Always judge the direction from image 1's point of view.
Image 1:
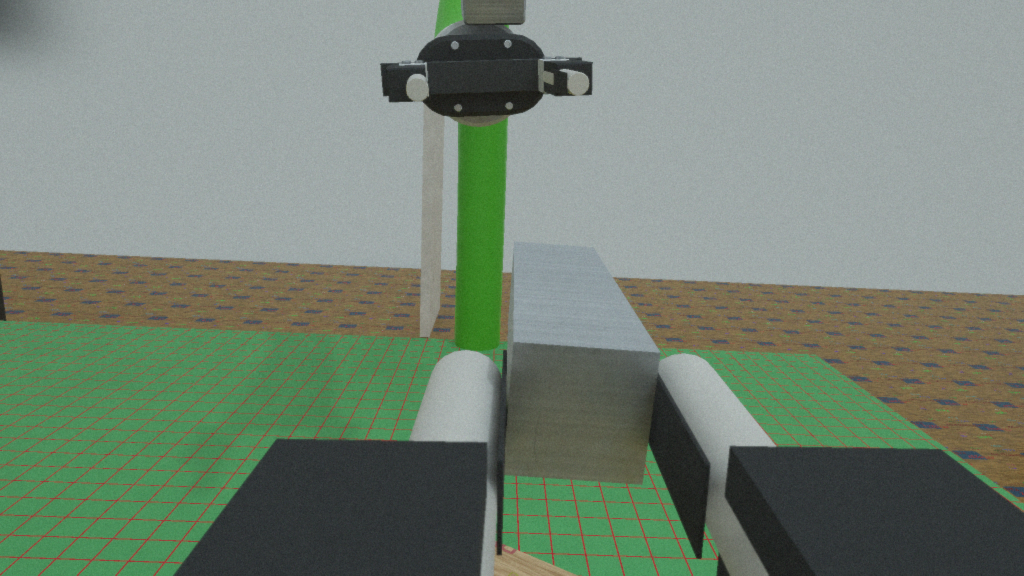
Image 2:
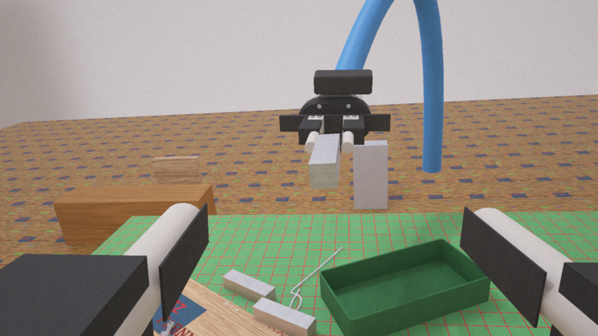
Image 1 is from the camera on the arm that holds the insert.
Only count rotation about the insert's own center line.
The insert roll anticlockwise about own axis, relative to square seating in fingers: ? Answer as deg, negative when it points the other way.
-4

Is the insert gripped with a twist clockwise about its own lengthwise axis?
Yes

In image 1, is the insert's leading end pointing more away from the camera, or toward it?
Away
